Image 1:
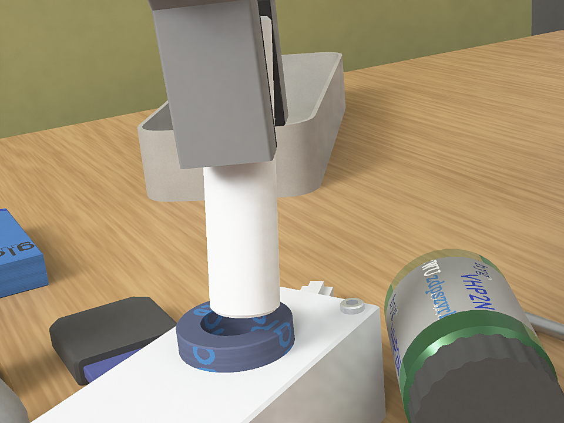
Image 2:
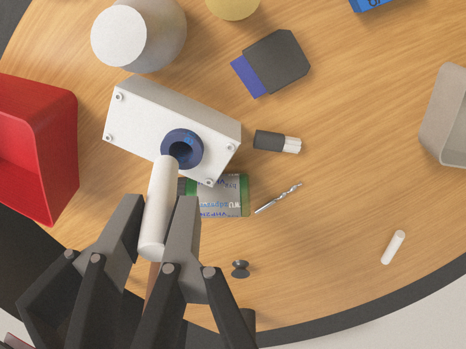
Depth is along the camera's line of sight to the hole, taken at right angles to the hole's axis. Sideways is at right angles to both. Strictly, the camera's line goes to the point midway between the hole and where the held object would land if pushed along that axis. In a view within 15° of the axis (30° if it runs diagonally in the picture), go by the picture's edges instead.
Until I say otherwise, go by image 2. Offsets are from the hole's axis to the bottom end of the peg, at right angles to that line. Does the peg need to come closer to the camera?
Yes.
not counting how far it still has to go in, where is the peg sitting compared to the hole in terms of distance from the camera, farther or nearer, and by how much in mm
farther, 8.7 mm
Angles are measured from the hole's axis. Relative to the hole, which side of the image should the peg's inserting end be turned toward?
Right
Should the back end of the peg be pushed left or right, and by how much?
Left, 9°
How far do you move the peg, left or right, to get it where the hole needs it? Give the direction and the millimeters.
5.9 mm right
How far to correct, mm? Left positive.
-5.9 mm
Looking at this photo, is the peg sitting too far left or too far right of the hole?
It's sitting too far left.
